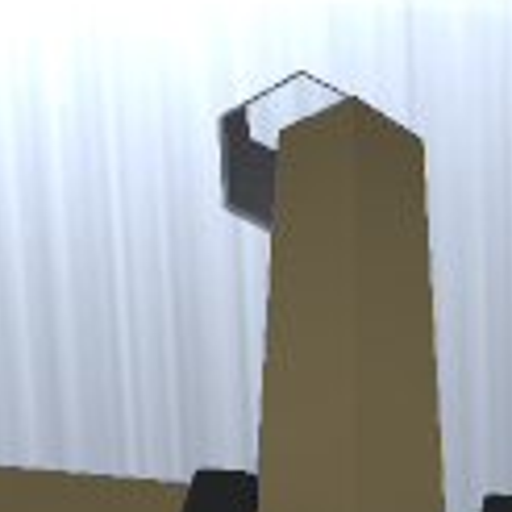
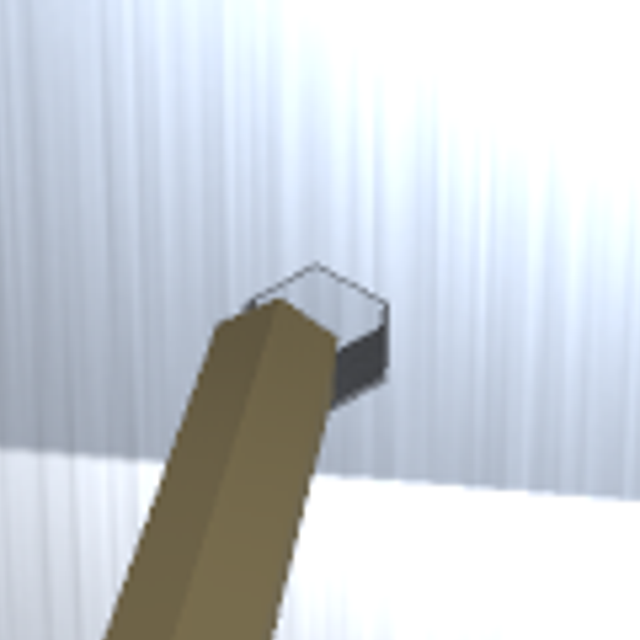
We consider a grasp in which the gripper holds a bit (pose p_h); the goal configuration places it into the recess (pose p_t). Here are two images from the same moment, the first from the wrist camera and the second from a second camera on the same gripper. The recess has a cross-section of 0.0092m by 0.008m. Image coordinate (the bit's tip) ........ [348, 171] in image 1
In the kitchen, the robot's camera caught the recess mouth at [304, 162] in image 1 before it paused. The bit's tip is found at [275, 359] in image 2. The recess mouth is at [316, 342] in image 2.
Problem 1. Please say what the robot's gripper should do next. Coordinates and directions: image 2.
Tilt the bit's rear end 4° right and 3° to the near side, pivoting on its tip. Roll it 5° counterclockwise, as seen from its rear end. Shift the bit 2.3 mm right and 0.5 mm to the near side. Then slide it straight in.
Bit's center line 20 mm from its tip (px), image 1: [347, 314]
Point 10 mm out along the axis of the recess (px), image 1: [285, 236]
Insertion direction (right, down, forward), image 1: [0.08, -0.42, 0.90]
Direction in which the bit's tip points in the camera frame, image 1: [0.00, -0.39, 0.92]
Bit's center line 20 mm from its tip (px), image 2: [233, 498]
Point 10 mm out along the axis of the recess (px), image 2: [312, 400]
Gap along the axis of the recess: 2.1 mm
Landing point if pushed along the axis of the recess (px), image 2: [276, 348]
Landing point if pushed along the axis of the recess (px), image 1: [351, 156]
